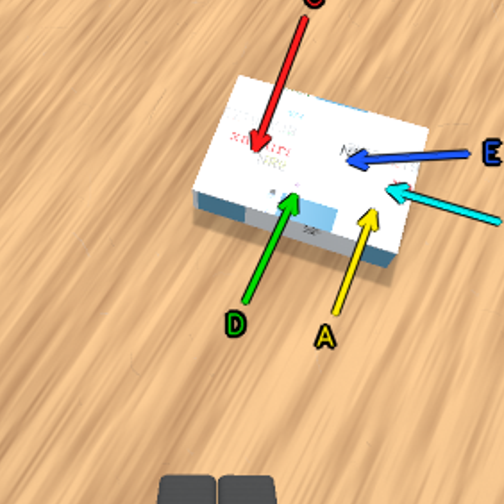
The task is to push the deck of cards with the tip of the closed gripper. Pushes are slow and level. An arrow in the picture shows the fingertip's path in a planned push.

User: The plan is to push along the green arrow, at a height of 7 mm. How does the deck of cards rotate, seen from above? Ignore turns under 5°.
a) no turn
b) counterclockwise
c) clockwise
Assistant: a
